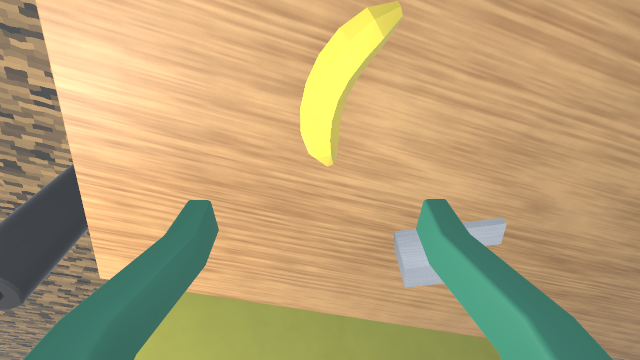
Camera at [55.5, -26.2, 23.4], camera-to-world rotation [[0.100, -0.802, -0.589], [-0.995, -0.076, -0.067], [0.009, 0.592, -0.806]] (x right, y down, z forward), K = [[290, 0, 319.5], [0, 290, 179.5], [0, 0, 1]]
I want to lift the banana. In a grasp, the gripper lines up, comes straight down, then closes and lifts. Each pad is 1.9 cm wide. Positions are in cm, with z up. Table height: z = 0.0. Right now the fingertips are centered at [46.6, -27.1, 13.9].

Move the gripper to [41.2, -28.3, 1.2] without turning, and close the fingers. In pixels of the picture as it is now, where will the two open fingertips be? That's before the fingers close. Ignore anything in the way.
[274, 163] and [374, 163]

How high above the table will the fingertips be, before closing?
1.2 cm

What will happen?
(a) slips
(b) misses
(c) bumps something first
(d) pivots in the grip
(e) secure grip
a
